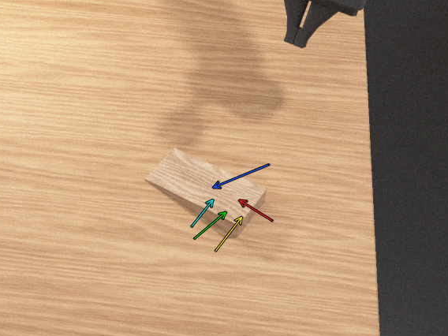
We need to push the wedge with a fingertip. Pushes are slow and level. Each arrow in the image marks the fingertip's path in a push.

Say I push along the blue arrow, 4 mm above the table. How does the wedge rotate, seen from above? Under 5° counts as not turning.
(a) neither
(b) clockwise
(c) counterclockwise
c
